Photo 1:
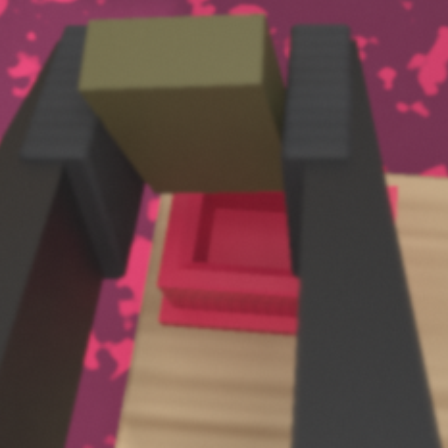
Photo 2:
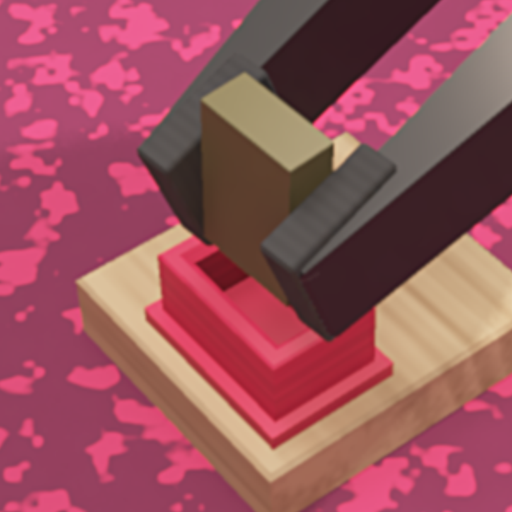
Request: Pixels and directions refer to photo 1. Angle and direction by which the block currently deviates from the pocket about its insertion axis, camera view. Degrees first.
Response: 5° counterclockwise
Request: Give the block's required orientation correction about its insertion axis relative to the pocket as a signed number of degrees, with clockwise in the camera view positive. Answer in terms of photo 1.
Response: 5°
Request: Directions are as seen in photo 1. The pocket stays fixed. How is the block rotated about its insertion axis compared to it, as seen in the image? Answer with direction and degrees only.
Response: counterclockwise 5 degrees
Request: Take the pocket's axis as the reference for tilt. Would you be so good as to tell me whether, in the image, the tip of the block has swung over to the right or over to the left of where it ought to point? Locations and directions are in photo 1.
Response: It has swung 3° over to the right.
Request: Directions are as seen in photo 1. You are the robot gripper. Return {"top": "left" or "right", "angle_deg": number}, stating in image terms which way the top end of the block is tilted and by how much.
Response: {"top": "left", "angle_deg": 3}
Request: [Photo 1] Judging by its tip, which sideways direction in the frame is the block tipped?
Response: Right
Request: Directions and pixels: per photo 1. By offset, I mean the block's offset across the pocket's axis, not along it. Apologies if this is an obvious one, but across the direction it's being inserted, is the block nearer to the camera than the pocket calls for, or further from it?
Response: further
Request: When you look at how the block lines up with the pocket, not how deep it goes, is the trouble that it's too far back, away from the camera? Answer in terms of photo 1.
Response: Yes
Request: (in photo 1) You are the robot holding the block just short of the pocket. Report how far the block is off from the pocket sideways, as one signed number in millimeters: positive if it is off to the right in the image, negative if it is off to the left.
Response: -3.3 mm
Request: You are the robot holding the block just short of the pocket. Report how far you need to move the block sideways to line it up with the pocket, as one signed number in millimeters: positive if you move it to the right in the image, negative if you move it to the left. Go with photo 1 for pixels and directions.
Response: +3.3 mm
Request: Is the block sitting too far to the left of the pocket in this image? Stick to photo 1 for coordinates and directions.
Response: Yes
